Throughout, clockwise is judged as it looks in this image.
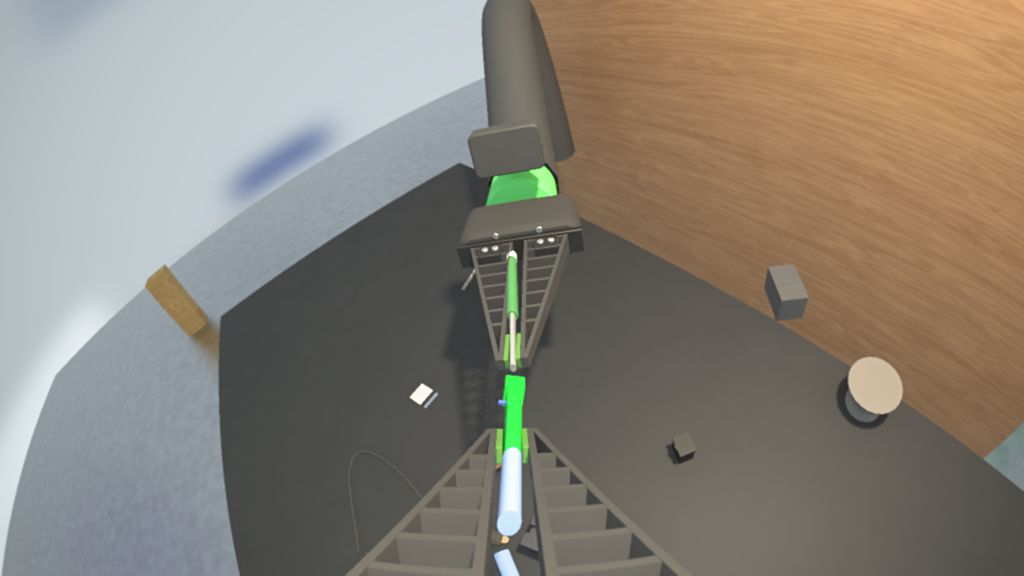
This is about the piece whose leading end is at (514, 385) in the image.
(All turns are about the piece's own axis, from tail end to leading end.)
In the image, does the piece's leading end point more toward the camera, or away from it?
Away
